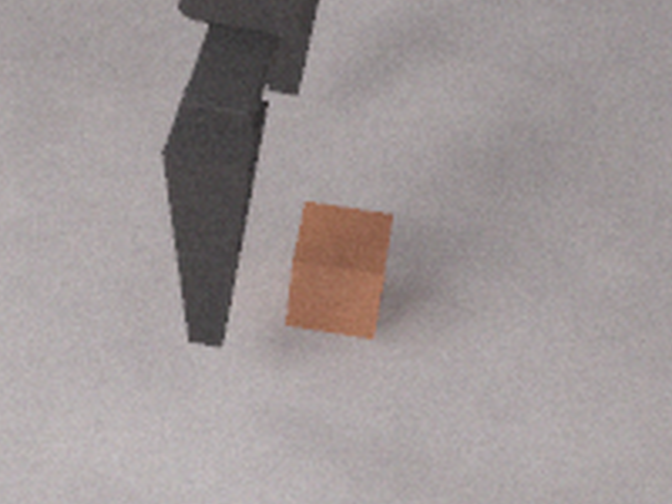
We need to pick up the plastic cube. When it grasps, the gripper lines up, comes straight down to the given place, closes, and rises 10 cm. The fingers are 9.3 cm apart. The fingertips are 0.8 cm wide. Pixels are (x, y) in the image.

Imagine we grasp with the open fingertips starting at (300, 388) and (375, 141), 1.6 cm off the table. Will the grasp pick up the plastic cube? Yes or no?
Yes
